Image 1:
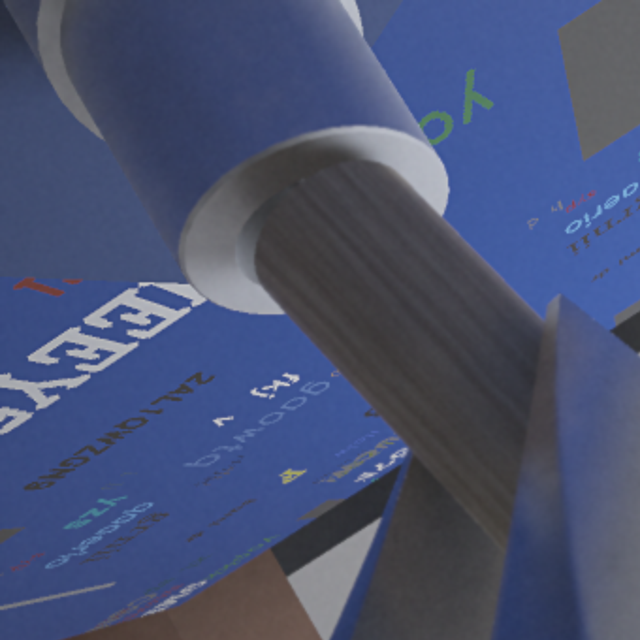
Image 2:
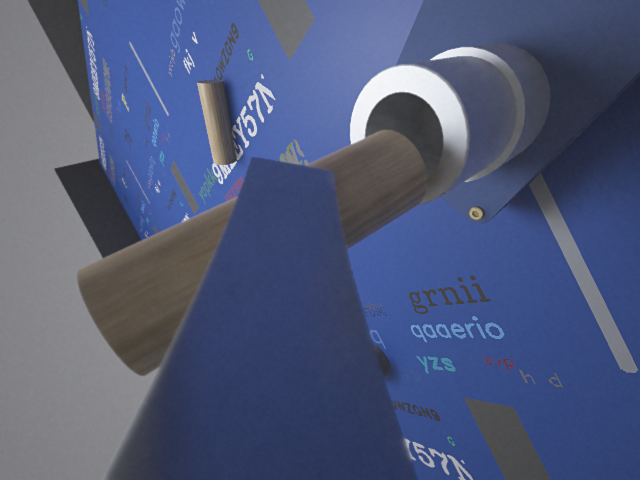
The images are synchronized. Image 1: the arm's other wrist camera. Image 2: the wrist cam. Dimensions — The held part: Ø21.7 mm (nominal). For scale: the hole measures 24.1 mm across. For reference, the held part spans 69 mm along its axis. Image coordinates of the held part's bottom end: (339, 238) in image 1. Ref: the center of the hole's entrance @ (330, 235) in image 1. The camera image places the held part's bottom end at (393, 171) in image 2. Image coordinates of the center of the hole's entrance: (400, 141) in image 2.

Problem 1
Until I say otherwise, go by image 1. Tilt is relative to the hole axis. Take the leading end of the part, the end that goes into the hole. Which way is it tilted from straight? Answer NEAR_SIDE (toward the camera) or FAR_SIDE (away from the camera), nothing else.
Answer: FAR_SIDE

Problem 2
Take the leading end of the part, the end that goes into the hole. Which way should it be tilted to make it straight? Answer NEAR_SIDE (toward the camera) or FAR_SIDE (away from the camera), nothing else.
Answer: NEAR_SIDE

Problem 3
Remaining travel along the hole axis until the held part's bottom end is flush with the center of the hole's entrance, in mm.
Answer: 5 mm

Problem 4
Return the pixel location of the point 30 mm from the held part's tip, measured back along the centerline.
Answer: (503, 411)

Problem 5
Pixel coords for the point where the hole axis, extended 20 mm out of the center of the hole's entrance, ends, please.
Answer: (406, 360)

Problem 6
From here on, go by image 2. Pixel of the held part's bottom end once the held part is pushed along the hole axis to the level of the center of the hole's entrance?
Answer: (404, 166)

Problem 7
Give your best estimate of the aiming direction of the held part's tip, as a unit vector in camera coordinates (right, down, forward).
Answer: [0.80, -0.47, 0.38]

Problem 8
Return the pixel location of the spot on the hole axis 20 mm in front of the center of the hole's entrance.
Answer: (349, 160)

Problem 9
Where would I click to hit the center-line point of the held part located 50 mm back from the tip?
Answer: (217, 267)

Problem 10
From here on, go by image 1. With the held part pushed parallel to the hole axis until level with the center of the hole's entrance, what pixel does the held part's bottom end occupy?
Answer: (319, 205)

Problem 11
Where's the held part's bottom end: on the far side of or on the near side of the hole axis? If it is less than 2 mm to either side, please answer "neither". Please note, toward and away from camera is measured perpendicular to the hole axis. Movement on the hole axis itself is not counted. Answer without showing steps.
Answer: near side
